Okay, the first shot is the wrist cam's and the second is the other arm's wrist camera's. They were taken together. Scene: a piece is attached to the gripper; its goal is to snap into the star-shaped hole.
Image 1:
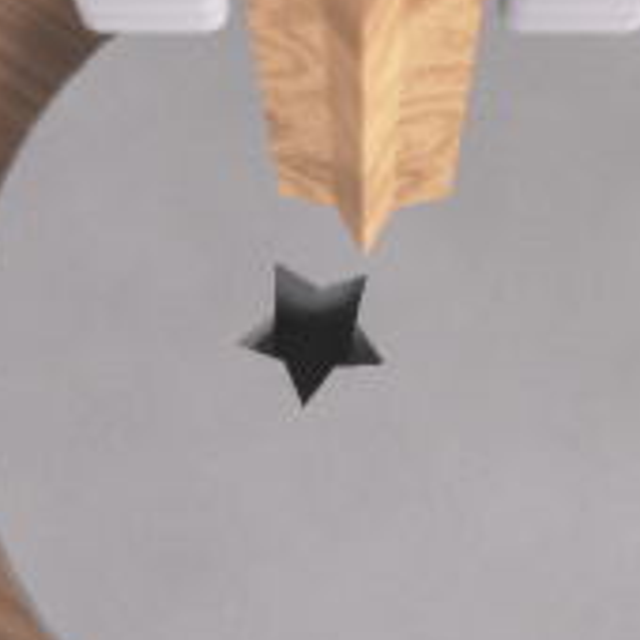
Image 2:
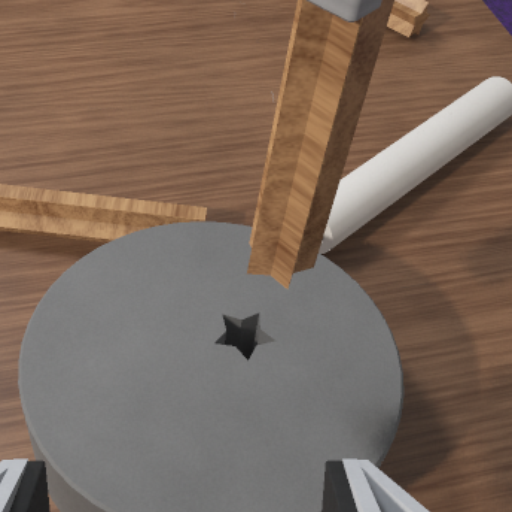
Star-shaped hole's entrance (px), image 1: [313, 330]
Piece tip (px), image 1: [363, 169]
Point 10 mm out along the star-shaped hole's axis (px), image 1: [316, 313]
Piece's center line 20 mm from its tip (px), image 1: [363, 103]
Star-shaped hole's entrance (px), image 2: [244, 334]
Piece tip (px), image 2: [277, 262]
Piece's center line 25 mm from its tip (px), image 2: [298, 178]
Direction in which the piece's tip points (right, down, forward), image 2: [-0.10, 0.61, 0.79]
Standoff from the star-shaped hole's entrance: 0.039 m
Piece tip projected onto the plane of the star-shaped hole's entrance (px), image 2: [258, 358]
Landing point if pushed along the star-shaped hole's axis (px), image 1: [345, 261]

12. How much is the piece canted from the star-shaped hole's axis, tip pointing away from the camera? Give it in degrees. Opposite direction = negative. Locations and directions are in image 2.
-2.6

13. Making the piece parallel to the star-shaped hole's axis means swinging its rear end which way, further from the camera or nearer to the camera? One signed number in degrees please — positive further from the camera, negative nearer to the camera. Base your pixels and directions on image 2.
-2.6

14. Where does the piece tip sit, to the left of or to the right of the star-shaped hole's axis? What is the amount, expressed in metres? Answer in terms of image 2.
Right, 0.005 m

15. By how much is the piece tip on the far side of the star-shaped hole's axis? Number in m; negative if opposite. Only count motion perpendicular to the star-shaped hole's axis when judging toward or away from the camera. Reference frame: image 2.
-0.008

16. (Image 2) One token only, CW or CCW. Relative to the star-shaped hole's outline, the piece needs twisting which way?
CW

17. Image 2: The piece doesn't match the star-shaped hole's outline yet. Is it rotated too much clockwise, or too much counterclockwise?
It's rotated too much counterclockwise.

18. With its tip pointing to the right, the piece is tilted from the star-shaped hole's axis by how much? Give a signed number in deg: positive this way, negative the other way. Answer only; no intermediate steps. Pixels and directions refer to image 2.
-1.9

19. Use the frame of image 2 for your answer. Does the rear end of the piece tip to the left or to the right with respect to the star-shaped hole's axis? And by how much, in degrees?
Right, 1.9 degrees
